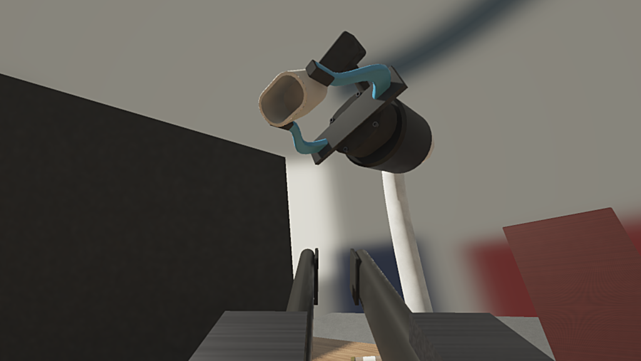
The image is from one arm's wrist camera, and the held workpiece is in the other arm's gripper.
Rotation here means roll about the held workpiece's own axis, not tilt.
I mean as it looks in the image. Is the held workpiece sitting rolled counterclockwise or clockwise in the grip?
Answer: Clockwise
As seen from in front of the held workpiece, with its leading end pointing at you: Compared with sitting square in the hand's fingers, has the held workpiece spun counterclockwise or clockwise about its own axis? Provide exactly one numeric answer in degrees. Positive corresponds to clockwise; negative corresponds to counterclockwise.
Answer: +6
